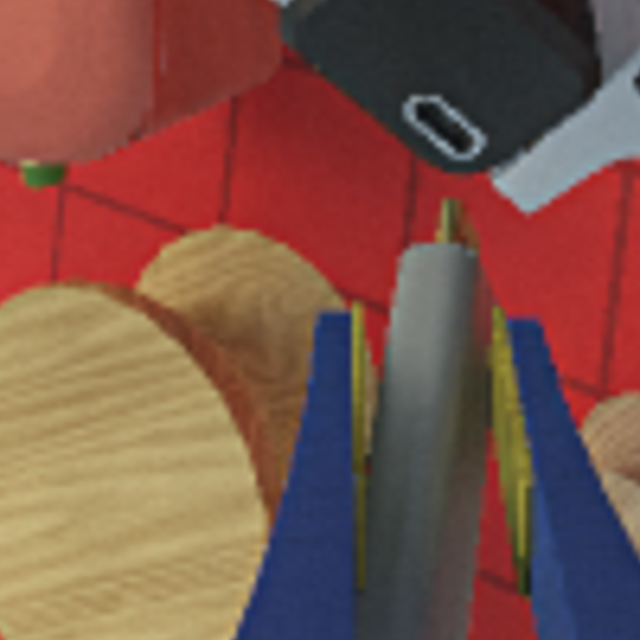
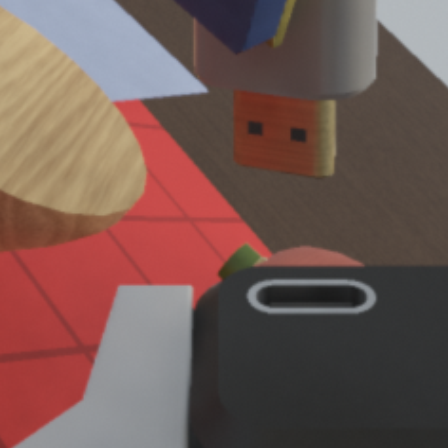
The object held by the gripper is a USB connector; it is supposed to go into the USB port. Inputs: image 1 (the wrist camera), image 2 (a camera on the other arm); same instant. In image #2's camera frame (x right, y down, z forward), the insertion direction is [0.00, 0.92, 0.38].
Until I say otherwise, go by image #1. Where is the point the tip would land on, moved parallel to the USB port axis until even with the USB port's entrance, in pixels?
[459, 139]
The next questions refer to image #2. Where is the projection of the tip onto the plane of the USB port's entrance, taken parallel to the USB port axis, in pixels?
[280, 296]
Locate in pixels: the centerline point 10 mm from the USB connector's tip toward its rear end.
[284, 43]
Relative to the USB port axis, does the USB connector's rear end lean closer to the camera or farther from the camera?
farther
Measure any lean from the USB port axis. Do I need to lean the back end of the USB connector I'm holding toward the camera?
Yes.
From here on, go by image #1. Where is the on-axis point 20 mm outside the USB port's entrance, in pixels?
[446, 273]
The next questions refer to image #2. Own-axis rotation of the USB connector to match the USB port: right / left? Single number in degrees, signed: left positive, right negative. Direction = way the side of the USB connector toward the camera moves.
-27.7
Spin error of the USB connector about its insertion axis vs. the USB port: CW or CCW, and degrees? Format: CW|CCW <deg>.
CW 27.7
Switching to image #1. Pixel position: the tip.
[461, 223]
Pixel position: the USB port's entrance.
[444, 126]
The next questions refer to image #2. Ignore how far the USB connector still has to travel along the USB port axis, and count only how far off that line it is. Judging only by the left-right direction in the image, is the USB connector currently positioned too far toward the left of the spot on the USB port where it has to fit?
Yes
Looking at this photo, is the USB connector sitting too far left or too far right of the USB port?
It's sitting too far left.
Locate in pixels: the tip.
[283, 168]
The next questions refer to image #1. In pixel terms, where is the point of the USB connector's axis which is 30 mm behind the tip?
[419, 517]
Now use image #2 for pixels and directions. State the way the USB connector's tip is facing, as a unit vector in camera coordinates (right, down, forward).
[0.00, 0.98, 0.20]
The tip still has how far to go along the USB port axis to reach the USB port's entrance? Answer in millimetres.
11.9 mm
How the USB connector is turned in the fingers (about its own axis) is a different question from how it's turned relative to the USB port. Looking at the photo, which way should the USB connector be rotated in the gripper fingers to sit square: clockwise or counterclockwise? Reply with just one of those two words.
clockwise
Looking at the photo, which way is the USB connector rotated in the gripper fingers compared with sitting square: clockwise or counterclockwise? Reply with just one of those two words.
counterclockwise
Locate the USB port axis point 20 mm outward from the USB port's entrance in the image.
[318, 74]
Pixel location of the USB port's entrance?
[311, 296]
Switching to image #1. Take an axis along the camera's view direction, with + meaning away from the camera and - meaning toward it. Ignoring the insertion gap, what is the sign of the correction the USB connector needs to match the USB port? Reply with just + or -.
-
